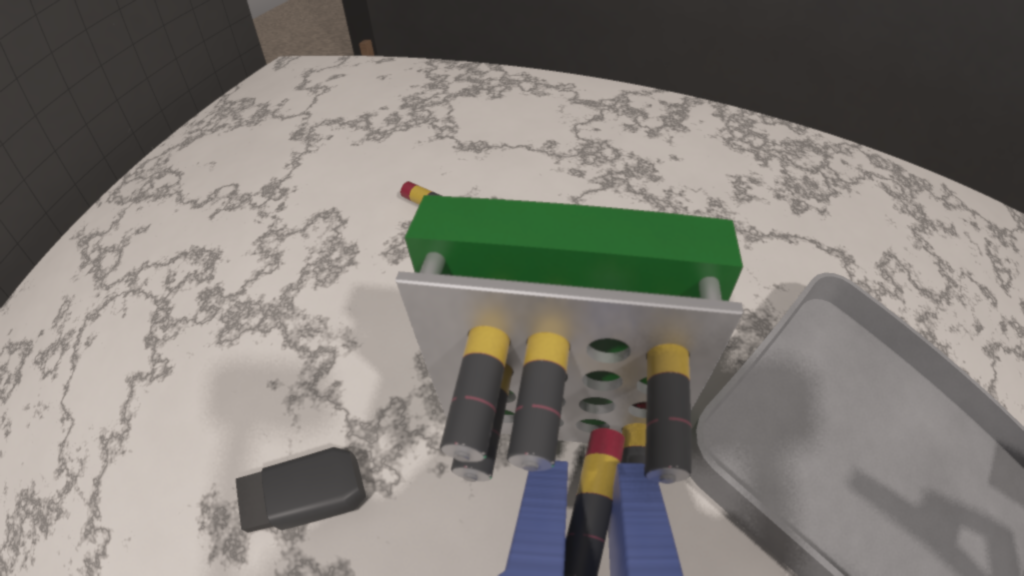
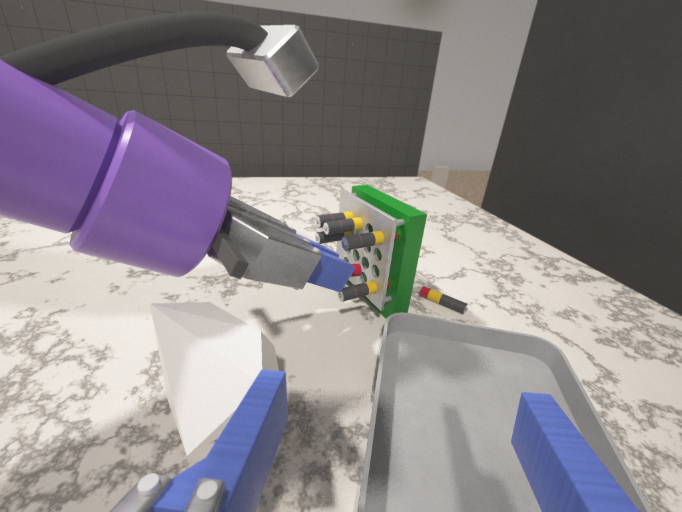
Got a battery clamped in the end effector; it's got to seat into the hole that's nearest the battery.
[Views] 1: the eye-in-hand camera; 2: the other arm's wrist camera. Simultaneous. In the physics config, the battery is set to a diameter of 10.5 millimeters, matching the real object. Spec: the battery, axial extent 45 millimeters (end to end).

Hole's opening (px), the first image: (597, 405)
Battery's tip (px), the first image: (607, 435)
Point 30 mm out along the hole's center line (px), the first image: (587, 502)
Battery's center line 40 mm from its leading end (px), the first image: (579, 566)
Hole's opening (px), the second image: (365, 263)
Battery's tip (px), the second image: (359, 269)
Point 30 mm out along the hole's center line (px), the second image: (334, 269)
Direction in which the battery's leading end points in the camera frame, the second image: [0.91, -0.07, 0.40]
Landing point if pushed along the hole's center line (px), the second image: (367, 267)
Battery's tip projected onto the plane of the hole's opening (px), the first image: (609, 410)

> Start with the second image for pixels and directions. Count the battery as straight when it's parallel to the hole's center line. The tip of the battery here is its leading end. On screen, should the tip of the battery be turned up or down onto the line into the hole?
up

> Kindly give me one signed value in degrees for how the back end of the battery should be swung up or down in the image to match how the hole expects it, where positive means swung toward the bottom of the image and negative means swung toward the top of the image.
+6°

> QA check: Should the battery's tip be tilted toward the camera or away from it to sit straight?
The tip should be tilted 3° away from the camera.

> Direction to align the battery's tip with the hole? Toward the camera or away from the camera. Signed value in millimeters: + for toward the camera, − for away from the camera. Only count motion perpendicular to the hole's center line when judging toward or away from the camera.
-1.9

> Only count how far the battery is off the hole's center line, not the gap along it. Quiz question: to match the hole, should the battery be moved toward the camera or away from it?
Away from it

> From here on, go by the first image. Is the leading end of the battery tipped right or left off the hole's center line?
Right

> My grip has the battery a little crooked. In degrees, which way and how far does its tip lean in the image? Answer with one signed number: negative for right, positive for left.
-6°
